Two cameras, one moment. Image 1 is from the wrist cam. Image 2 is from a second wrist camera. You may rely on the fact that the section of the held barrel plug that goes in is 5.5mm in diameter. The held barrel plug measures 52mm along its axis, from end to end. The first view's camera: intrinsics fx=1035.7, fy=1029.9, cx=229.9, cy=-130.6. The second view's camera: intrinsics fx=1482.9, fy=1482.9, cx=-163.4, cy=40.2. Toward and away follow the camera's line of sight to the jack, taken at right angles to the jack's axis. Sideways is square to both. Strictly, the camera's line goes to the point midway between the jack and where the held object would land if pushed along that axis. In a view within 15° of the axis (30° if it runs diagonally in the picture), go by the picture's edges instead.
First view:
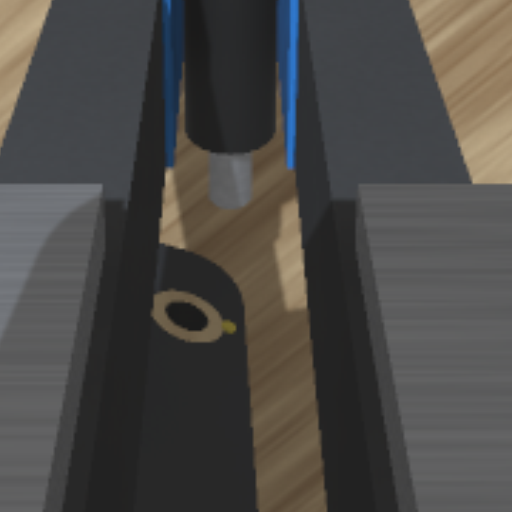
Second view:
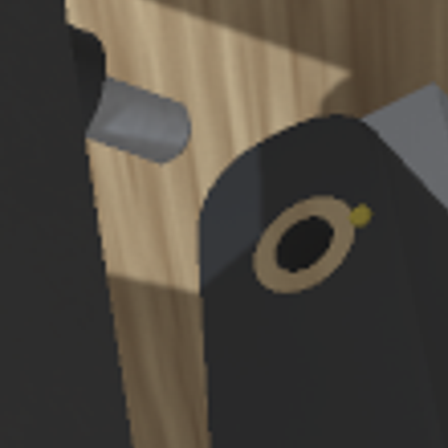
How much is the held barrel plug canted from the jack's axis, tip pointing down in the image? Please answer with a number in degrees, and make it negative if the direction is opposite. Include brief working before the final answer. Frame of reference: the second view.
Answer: Tip at [177, 136]
10 mm back along its center line: [77, 100]
If it were straight, that would be at [104, 63]
The difference has a component of 45.2 px down in the image
At about 12.2 px/mm, that's 45.2 / 12.2 = 3.7 mm
Its rear end leans asin(3.7 / 10) = 22° that way, so its tip points up in the image
Answer: -22
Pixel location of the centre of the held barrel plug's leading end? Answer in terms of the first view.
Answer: [230, 200]
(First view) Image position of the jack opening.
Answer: [186, 316]
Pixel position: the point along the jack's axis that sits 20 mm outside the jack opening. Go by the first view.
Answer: [236, 183]
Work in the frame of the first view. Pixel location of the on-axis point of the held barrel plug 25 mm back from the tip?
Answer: [230, 28]
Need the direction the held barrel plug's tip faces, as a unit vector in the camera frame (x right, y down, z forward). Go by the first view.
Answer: [0.00, 0.94, 0.35]
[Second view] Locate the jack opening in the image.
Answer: [303, 244]
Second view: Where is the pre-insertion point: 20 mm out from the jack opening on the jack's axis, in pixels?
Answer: [169, 110]
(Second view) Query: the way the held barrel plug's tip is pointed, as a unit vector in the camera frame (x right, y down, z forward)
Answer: [0.90, 0.32, 0.31]
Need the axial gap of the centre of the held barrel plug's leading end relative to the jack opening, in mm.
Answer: 18.4 mm
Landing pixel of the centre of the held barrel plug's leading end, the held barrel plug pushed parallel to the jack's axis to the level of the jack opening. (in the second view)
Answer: [301, 259]
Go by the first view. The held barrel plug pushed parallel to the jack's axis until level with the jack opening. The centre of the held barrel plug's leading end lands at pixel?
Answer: [183, 322]
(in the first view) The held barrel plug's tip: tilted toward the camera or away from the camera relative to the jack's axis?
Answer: away
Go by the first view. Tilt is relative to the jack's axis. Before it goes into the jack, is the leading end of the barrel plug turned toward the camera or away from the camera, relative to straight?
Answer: away
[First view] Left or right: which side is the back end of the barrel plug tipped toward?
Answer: Left
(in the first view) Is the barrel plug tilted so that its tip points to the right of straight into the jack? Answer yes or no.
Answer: yes
